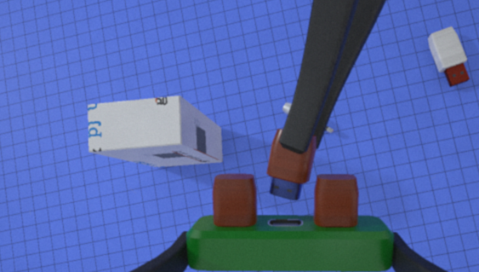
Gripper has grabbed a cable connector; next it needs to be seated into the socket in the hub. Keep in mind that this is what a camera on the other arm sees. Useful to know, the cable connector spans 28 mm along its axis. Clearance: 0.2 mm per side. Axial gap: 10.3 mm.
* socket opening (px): (285, 222)
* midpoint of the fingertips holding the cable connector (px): (298, 149)
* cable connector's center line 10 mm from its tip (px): (288, 173)
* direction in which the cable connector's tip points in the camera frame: [-0.19, 0.96, 0.20]
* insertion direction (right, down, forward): [0.00, 0.98, 0.19]
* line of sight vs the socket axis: 71°
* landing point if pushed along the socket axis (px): (284, 218)
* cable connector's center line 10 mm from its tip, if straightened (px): (284, 173)

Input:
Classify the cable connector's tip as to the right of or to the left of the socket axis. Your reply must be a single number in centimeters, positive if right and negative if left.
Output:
-0.05

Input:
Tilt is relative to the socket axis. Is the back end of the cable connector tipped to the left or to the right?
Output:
right

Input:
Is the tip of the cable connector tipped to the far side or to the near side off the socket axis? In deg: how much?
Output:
0°

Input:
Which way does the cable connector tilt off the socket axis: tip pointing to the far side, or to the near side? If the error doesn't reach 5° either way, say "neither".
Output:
neither

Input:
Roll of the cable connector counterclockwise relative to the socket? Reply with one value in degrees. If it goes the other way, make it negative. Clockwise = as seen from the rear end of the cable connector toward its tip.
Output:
-18

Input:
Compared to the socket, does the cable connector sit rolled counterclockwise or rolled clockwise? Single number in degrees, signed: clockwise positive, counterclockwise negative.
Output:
18

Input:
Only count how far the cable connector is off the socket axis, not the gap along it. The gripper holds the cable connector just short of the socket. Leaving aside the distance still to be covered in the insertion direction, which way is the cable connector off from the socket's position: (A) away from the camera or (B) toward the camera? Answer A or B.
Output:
A

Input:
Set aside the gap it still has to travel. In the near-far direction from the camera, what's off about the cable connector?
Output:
It's too far from the camera.

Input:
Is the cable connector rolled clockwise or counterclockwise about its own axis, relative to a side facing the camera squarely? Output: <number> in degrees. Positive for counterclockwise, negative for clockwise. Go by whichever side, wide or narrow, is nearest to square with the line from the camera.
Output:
-16
